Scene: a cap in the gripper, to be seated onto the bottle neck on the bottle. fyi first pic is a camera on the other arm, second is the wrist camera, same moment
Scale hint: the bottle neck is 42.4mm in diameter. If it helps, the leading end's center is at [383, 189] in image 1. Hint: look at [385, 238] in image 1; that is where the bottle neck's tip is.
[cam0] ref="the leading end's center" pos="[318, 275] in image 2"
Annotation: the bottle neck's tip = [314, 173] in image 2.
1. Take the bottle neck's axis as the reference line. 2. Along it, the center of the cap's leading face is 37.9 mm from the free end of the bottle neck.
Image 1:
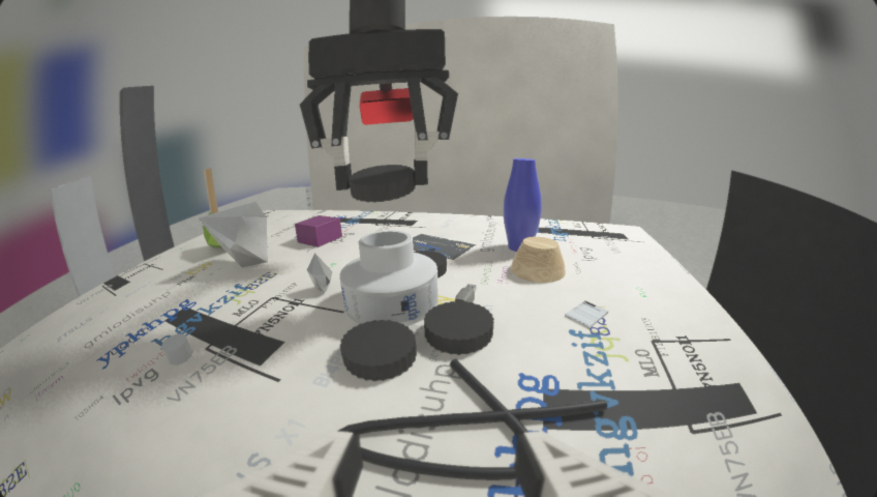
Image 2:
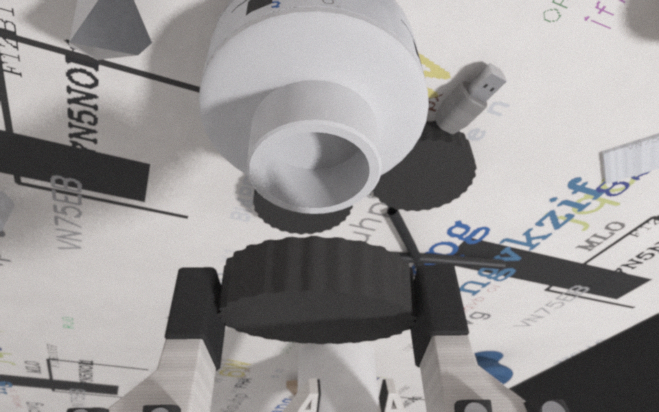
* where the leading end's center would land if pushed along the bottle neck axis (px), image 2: [317, 169]

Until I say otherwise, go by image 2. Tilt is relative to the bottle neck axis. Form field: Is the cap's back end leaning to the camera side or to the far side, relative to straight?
The back end leans 11° to the far side.

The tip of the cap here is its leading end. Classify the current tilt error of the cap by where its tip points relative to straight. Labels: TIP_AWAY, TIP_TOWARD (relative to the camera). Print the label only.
TIP_TOWARD
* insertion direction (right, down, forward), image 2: [-0.02, -0.77, 0.64]
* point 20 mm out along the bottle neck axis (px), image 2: [314, 224]

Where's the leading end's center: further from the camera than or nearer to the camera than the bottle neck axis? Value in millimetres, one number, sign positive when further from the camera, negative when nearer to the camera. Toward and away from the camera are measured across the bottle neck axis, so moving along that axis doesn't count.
-1.8
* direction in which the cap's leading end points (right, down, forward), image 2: [0.02, -0.87, 0.48]
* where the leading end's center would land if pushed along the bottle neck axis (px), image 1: [386, 237]
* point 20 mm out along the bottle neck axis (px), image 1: [383, 213]
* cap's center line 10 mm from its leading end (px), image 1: [381, 176]
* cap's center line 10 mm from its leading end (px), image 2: [317, 313]

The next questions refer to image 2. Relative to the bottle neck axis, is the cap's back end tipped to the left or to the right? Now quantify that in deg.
left, 2 degrees

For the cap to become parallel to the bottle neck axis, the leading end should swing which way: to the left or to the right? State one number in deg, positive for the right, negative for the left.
-2

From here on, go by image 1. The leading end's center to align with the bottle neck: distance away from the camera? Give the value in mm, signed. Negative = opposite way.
-1.7

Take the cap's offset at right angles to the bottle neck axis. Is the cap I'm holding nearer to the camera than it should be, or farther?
It's farther than it should be.

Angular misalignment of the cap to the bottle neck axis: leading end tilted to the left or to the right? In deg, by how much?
right, 3 degrees

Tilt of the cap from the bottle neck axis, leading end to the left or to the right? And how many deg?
right, 3 degrees
